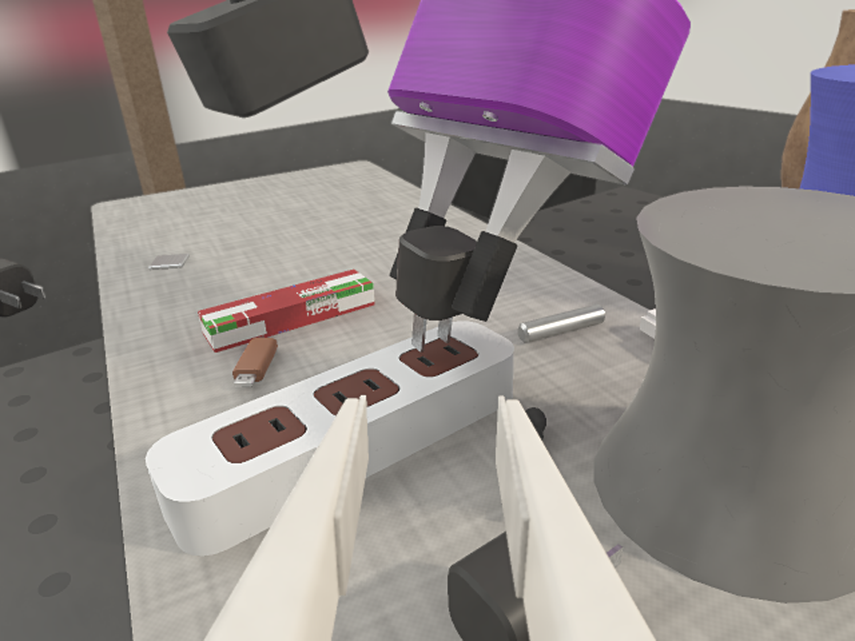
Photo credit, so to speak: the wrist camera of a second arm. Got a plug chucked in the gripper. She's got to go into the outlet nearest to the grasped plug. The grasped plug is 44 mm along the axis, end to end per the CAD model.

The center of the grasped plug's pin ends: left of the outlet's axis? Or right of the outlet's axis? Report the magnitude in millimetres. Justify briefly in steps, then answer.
Bottom at [430, 344], outlet at [438, 355]
Gap along the axis ≈ 3.1 mm
Pushed straight in, it lands at [430, 351]
Its miss has a component of 7.7 px left
Scale that way ≈ 2.55 px/mm
Offset = 7.7 / 2.55 = 3.0 mm
Final answer: 3.0 mm left

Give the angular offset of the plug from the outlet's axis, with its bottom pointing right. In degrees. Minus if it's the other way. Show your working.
Bottom at [430, 344]
30 mm back along its center line: [437, 275]
If it were straight, that would be at [427, 274]
The difference has a component of 10.1 px right
At about 2.71 px/mm, that's 10.1 / 2.71 = 3.7 mm
Its tail end leans asin(3.7 / 30) = 7° that way, so its bottom points left
Final answer: -7

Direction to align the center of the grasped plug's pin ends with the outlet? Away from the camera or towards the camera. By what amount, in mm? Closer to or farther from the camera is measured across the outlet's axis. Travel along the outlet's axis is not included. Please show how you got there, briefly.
Bottom at [430, 344], outlet at [438, 355]
Gap along the axis ≈ 3.1 mm
Pushed straight in, it lands at [430, 351]
Its miss has a component of 5.0 px away from the camera
Scale that way ≈ 1.32 px/mm
Offset = 5.0 / 1.32 = 3.8 mm
Final answer: 3.8 mm towards

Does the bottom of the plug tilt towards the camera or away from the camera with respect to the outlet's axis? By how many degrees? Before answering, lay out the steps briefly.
Bottom at [430, 344]
30 mm back along its center line: [437, 275]
If it were straight, that would be at [427, 274]
The difference has a component of 1.5 px towards the camera
At about 1.1 px/mm, that's 1.5 / 1.1 = 1.4 mm
Its tail end leans asin(1.4 / 30) = 3° that way, so its bottom points away from the camera
Final answer: 3° away
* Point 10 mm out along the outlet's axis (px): [437, 333]
